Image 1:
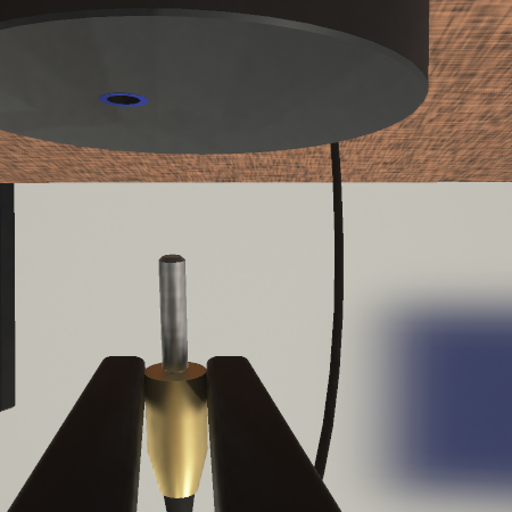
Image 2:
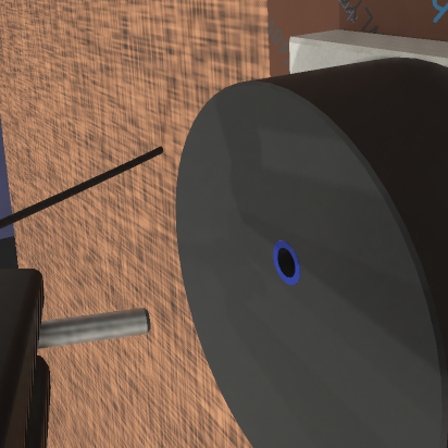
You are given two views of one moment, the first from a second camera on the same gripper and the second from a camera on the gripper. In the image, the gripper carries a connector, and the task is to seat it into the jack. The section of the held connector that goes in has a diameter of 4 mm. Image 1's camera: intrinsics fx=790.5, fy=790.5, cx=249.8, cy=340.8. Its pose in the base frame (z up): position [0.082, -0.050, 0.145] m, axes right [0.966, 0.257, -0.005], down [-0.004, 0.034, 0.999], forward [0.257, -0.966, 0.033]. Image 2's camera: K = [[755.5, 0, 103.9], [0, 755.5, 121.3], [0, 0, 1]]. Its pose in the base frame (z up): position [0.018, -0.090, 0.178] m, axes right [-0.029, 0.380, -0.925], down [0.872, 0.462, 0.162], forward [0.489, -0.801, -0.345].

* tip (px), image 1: [171, 256]
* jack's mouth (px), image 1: [123, 99]
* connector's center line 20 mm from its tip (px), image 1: [175, 382]
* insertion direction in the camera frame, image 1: [0.00, -1.00, -0.03]
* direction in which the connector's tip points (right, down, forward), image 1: [0.00, -0.96, -0.29]
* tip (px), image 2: [148, 320]
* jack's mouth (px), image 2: [286, 262]
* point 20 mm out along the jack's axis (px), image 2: [171, 293]
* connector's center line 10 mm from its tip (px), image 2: [84, 328]
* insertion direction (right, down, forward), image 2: [0.92, -0.16, 0.34]
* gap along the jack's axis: 22 mm
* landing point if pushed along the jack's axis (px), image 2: [269, 286]
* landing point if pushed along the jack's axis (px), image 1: [172, 108]
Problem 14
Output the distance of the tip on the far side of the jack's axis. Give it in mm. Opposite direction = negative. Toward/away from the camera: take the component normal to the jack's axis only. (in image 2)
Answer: 7
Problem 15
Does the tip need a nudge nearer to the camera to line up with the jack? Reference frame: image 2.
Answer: yes
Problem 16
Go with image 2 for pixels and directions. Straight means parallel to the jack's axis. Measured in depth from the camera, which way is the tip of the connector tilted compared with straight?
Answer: Toward the camera
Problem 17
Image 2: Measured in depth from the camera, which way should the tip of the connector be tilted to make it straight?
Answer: Away from the camera
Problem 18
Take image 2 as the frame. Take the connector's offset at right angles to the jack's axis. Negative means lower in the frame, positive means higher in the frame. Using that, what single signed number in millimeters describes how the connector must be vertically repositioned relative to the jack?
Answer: +3 mm
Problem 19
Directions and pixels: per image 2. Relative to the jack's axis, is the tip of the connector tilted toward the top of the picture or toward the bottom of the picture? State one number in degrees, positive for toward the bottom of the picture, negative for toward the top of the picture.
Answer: 7
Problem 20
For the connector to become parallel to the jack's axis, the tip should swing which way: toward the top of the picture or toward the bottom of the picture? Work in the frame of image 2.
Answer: up
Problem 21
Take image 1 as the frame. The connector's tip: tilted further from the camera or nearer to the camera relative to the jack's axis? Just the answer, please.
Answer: nearer
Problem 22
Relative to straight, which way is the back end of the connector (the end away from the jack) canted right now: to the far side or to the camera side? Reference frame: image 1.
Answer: Far side
